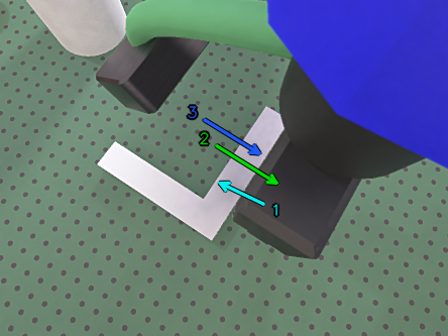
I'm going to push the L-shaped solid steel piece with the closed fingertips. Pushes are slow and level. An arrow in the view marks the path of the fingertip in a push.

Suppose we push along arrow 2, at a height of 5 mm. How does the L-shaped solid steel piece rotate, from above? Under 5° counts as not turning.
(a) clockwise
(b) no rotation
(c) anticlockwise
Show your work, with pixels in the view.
The push goes from [216, 145] to [276, 183].
In the view, it goes mostly right.
The center of mass is at [202, 176].
The push's line passes above the center of mass.
Pushing right, above the center of mass, turns it clockwise.
Answer: a
